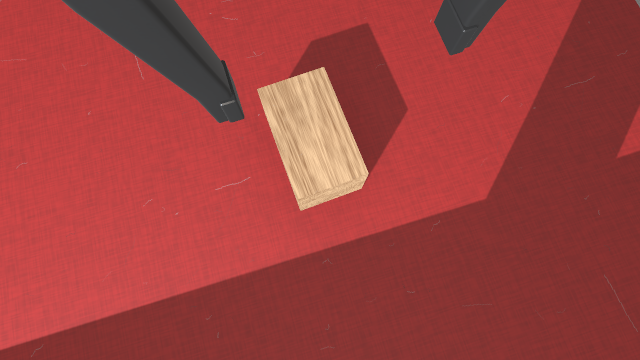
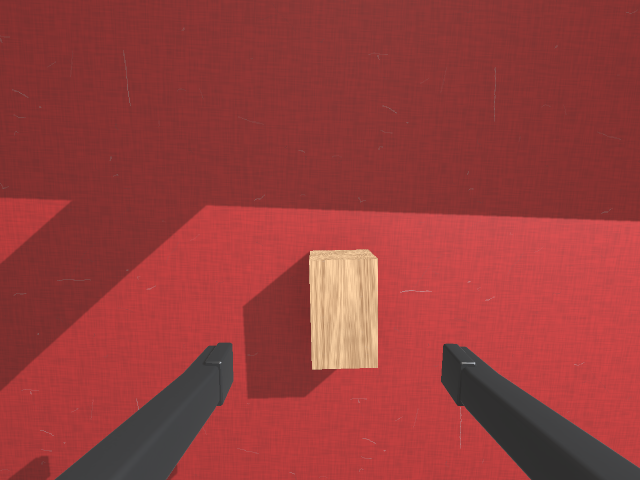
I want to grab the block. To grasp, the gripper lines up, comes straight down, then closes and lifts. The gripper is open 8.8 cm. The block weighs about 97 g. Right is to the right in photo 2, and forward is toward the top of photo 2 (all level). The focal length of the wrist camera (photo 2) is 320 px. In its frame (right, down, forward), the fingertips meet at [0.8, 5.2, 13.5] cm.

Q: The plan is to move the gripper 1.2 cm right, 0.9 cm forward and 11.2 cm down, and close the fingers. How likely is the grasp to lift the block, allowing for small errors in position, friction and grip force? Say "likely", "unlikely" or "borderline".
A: likely

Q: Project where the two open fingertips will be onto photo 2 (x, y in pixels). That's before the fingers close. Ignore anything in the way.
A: [285, 277] and [400, 278]

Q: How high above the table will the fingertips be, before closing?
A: 2.2 cm
